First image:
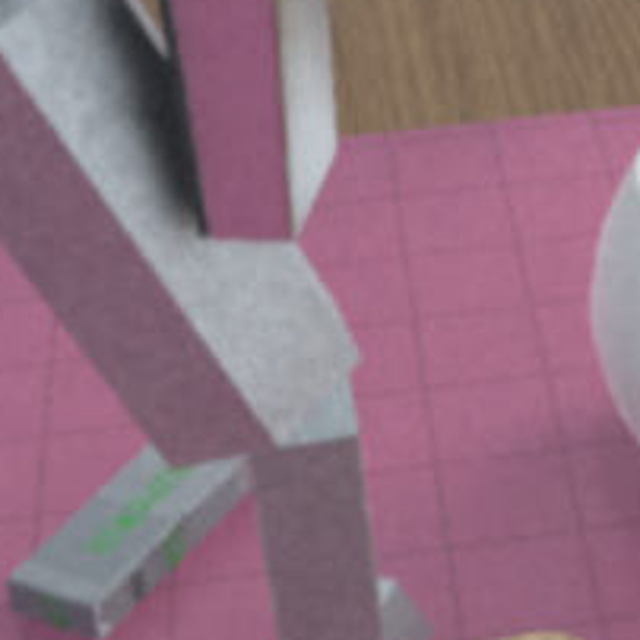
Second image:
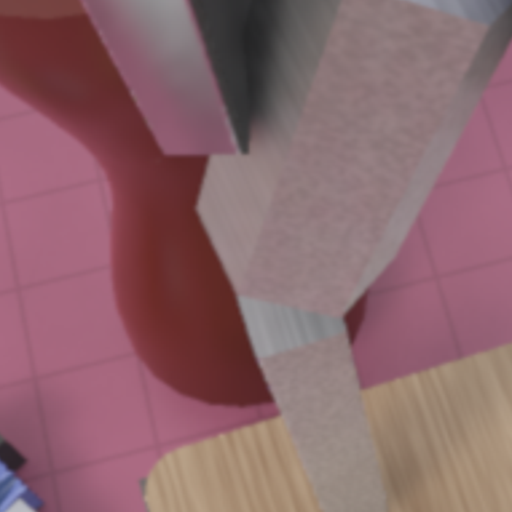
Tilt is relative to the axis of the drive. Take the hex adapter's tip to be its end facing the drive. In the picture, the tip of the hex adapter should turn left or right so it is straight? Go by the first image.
left
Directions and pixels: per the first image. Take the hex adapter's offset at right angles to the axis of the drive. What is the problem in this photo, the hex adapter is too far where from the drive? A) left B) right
A
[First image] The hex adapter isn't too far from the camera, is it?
No, it isn't.
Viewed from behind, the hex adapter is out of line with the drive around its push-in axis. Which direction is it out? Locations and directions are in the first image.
Counterclockwise
